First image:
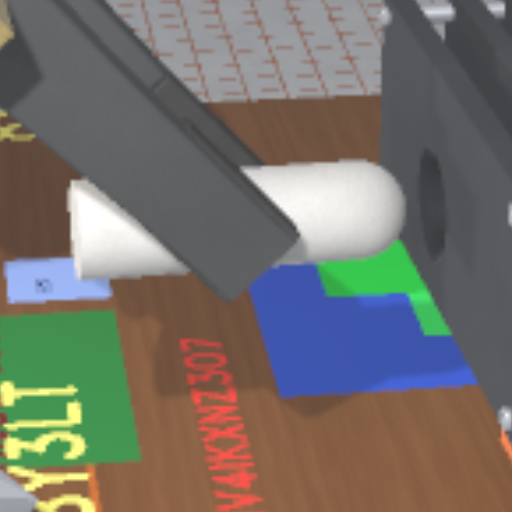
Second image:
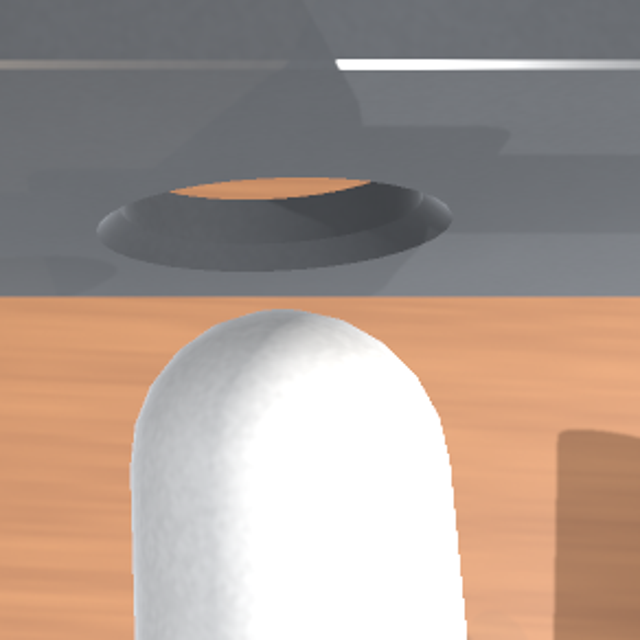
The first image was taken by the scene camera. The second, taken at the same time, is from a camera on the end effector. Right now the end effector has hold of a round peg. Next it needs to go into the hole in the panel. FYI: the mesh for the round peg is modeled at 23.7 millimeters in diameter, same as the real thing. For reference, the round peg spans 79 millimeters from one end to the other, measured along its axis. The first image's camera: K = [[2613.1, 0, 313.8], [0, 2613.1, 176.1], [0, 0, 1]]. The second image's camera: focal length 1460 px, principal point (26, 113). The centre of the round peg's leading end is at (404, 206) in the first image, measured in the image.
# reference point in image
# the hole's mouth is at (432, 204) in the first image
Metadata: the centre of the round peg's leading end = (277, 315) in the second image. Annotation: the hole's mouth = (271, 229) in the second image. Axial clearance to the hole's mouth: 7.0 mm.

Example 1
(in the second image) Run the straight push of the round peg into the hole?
Yes. It's lined up and straight, so push it straight in.
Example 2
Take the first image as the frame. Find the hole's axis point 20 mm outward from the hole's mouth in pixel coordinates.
(350, 210)
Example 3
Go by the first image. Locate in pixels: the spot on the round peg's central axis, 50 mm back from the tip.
(197, 221)
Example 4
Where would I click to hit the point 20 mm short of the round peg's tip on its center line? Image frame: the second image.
(294, 583)
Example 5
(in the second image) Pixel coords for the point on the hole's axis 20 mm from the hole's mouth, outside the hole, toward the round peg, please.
(286, 486)
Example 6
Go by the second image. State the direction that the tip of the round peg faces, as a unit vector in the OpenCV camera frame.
[0.00, -0.94, 0.34]
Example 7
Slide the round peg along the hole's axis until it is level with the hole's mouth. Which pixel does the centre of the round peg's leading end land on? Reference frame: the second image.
(272, 229)
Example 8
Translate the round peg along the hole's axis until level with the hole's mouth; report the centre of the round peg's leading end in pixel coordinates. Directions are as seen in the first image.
(432, 204)
